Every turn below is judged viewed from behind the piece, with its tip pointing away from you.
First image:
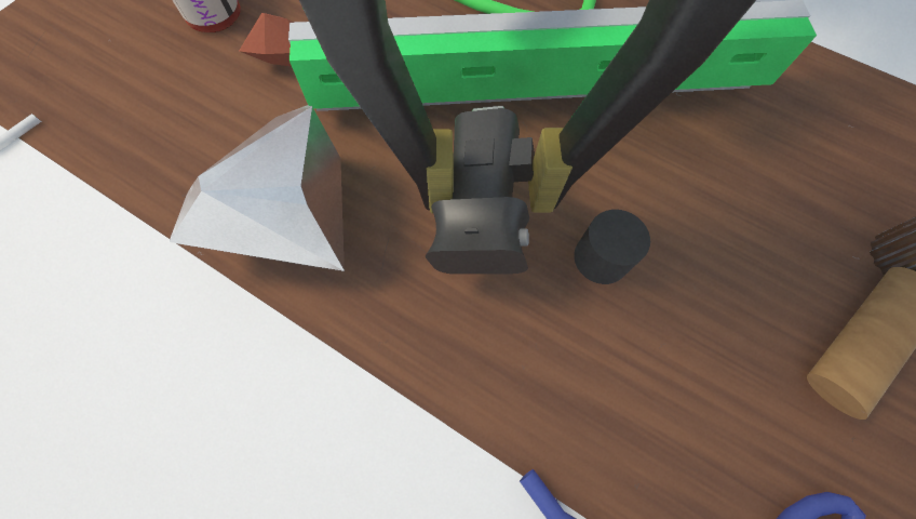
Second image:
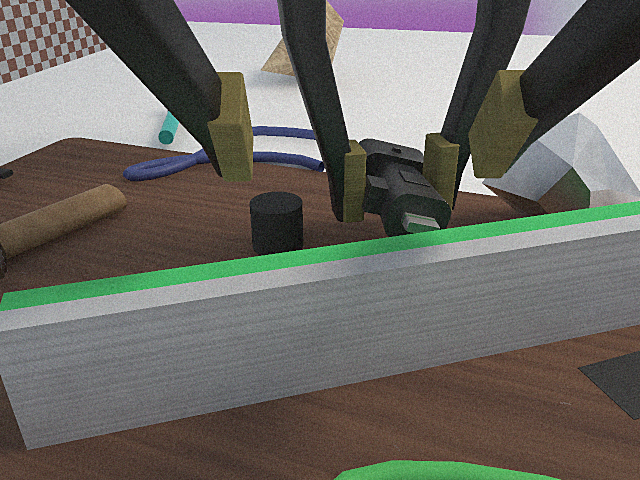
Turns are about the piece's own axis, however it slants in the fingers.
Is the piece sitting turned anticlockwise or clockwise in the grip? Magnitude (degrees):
anticlockwise, 16°
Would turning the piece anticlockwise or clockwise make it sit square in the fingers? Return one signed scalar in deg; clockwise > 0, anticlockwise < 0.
+16
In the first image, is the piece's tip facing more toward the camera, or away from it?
away
